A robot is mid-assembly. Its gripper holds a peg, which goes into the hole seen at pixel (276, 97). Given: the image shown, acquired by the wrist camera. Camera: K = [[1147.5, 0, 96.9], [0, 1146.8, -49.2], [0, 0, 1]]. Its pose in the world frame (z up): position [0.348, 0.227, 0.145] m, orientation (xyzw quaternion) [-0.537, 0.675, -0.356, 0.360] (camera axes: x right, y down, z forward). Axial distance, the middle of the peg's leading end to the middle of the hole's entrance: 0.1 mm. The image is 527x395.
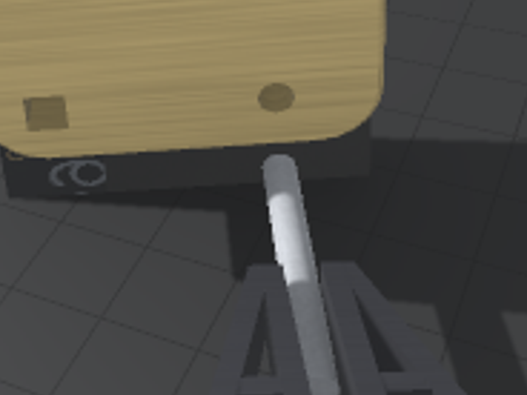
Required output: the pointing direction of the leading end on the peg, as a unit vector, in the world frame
[0.98, -0.19, 0.00]
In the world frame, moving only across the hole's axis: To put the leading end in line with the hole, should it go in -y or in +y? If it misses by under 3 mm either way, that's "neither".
neither
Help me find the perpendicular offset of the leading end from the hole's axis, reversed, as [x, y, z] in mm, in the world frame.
[0.0, 0.0, 11.4]
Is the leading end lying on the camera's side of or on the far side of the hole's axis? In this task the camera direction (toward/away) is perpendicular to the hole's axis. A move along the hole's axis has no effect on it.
Far side
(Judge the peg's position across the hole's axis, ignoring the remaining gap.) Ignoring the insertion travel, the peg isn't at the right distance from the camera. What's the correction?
Bring it closer to the camera.
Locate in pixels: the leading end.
(279, 166)
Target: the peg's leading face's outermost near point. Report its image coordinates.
(276, 154)
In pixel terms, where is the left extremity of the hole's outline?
(258, 100)
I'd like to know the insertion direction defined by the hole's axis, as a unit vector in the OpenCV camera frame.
[0.02, -0.49, 0.87]
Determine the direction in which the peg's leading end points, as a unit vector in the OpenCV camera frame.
[0.02, -0.49, 0.87]
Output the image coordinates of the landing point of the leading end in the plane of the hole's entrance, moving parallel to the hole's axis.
(278, 166)
